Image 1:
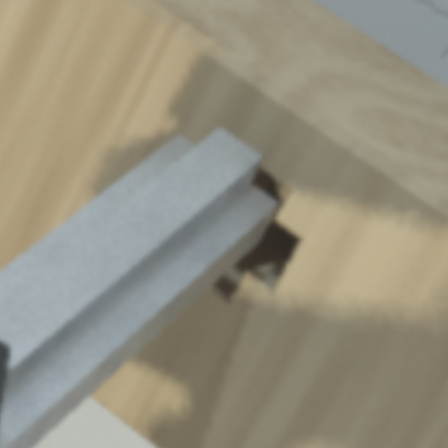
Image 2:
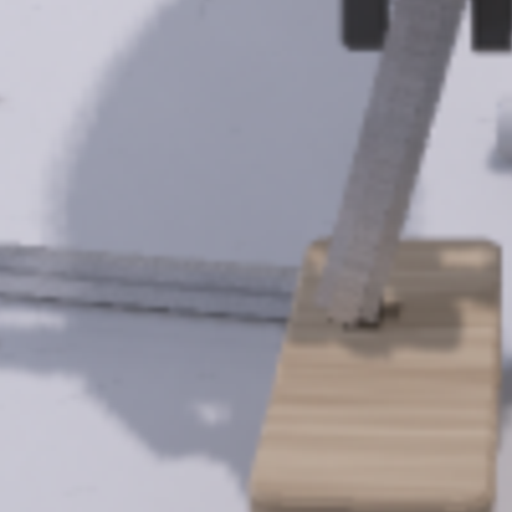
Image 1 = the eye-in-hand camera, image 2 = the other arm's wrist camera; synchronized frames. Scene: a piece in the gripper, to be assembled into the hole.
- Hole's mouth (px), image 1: [234, 229]
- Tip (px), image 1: [219, 188]
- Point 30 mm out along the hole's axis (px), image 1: [79, 269]
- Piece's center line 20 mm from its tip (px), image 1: [119, 271]
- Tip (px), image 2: [345, 308]
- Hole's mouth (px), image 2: [365, 310]
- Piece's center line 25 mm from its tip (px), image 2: [378, 194]
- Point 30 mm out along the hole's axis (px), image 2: [360, 177]
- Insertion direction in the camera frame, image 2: [0.10, 0.93, 0.36]
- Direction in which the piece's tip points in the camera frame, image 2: [-0.20, 0.93, 0.30]
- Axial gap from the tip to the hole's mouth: 2.2 mm
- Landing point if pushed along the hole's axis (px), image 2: [346, 317]
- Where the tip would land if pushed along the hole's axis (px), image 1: [229, 185]
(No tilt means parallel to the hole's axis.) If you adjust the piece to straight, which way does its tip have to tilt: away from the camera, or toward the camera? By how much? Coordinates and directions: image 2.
Away from the camera, 6 degrees
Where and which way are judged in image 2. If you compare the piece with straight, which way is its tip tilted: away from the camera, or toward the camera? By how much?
Toward the camera, 6 degrees
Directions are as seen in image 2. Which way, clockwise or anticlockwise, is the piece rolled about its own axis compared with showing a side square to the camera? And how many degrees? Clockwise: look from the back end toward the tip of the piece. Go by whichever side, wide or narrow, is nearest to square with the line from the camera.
Can't tell exactly from this view: probably between 19° clockwise and 17° anticlockwise. A closer look or another angle would help.
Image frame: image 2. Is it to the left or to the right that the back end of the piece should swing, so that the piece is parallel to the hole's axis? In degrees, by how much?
Left, 17°
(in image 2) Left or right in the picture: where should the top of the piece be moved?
Left
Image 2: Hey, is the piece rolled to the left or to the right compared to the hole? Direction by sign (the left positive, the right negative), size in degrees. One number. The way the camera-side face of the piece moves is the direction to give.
4
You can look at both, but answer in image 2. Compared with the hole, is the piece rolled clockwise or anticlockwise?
Clockwise
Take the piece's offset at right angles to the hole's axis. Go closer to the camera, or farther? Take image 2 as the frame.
Farther.
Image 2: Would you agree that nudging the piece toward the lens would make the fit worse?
Yes
